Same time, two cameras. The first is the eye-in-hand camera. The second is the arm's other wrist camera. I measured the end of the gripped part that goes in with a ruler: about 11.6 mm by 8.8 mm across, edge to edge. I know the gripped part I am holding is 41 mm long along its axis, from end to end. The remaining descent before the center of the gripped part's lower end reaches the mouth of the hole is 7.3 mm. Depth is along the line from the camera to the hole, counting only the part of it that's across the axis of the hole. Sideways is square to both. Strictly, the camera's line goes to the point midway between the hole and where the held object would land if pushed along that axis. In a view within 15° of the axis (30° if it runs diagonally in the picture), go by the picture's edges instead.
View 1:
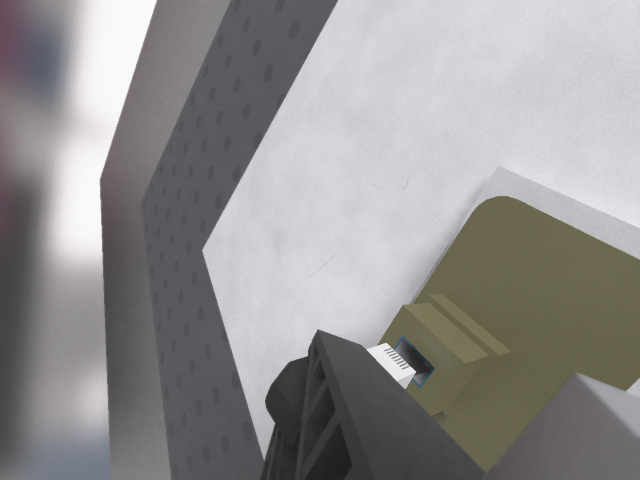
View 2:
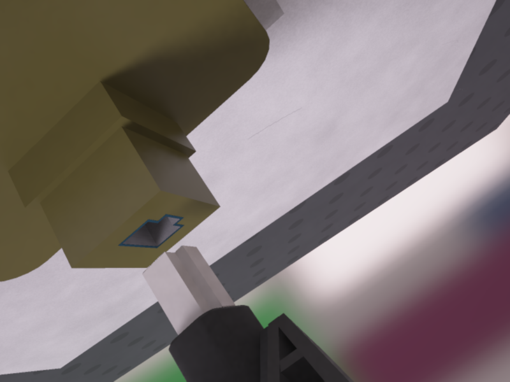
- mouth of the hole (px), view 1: (411, 361)
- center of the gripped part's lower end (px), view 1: (396, 365)
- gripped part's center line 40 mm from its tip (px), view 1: (285, 411)
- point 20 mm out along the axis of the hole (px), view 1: (368, 372)
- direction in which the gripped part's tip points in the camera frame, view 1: [0.73, 0.00, 0.68]
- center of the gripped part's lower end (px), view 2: (170, 262)
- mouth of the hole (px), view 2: (152, 234)
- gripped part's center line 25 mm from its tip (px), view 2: (238, 370)
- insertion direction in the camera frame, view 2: [-0.54, -0.77, 0.35]
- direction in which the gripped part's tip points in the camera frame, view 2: [-0.57, -0.71, 0.41]
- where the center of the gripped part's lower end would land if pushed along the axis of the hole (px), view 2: (154, 234)
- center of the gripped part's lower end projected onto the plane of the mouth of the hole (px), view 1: (410, 361)

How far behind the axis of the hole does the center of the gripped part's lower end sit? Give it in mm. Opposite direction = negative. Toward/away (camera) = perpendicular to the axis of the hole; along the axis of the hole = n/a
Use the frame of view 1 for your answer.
0.2

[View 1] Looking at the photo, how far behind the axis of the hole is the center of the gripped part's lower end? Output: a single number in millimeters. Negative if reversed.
0.2

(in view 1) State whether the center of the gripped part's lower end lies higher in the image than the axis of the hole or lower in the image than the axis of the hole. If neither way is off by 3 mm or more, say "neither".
neither

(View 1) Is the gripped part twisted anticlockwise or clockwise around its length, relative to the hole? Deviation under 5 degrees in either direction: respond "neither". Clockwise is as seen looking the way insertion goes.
neither

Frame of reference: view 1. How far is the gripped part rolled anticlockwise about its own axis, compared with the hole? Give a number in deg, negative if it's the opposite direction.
2

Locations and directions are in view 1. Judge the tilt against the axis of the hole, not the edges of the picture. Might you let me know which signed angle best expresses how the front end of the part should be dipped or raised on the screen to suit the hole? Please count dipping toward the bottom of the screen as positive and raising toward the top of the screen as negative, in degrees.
+5°

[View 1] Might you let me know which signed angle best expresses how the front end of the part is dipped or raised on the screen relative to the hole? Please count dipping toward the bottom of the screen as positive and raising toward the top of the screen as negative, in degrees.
-5°

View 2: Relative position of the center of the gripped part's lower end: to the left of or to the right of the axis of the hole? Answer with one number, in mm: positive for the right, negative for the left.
0.2
